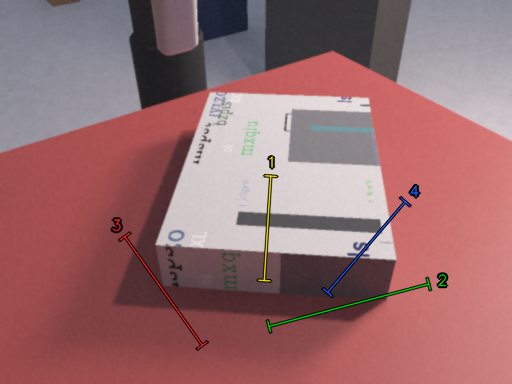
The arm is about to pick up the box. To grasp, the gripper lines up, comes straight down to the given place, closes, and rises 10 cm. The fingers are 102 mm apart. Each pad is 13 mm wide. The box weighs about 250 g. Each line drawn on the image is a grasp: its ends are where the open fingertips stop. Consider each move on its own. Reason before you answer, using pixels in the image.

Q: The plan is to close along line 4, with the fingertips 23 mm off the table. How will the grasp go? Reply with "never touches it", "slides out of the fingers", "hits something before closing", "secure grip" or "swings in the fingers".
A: Open fingertips: (327, 292) and (405, 201)
Way in: clear.
The fingers overlap it by 14 mm from their tips.
They meet a corner or a slope.
That's too steep for friction to hold.
Answer: slides out of the fingers

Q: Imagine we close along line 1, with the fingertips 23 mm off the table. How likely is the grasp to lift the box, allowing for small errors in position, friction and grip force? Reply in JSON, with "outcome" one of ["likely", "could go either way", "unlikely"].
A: Open fingertips: (264, 280) and (270, 176)
Way in: a finger hits the box at (264, 157).
Answer: {"outcome": "unlikely"}
